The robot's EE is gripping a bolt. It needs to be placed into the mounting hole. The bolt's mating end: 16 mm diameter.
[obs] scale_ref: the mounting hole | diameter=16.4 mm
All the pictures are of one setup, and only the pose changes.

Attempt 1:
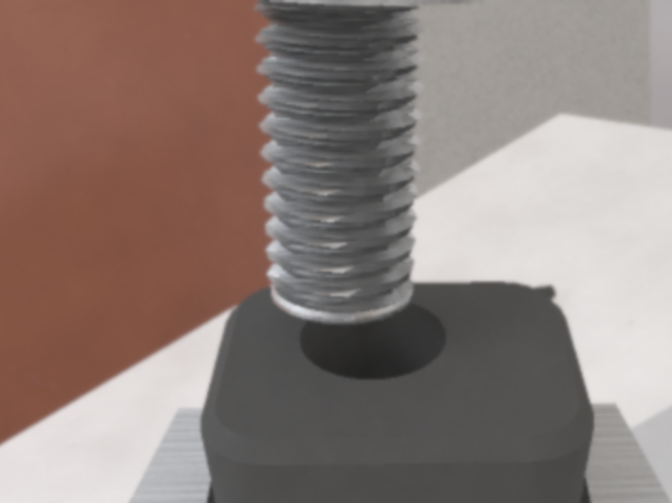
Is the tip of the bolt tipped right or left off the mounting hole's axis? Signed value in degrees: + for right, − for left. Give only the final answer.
-3
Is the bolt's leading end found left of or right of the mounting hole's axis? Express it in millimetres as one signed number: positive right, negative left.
-3.2
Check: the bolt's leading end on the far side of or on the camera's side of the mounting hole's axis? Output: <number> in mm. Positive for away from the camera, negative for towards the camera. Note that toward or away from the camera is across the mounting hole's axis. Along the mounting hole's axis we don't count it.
2.0
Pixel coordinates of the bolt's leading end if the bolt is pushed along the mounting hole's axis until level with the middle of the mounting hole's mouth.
[343, 327]

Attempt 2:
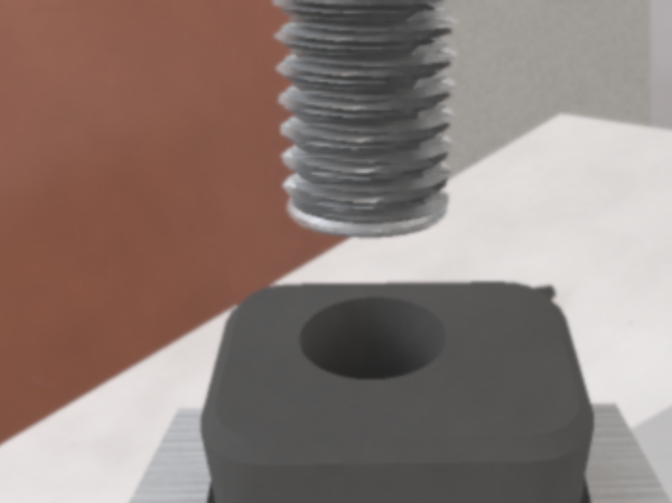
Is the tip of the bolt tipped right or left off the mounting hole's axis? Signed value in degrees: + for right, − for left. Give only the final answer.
-2
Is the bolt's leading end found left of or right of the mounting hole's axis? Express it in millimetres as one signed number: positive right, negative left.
-0.1
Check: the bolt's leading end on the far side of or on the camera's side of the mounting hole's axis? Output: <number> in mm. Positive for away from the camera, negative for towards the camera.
-2.8
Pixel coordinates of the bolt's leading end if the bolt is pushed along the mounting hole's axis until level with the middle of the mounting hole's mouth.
[372, 350]

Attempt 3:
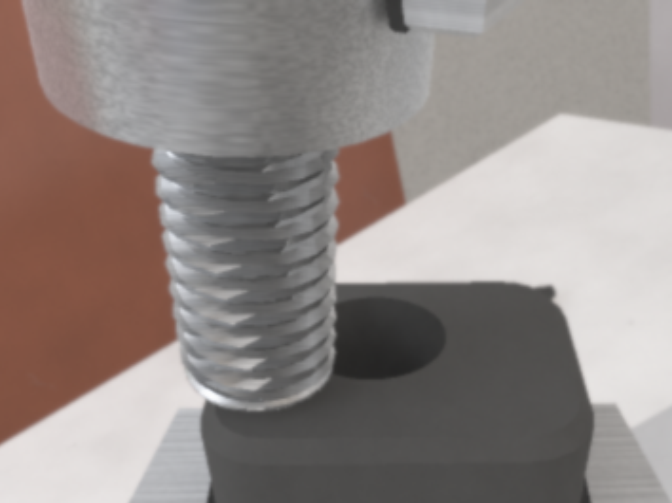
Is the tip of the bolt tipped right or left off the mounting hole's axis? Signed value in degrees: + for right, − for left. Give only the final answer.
-4
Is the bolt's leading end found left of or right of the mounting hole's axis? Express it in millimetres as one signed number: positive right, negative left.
-12.5
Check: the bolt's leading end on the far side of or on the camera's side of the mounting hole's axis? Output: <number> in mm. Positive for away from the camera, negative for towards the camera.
-5.2
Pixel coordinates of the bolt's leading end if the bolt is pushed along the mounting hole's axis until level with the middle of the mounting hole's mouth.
[260, 372]
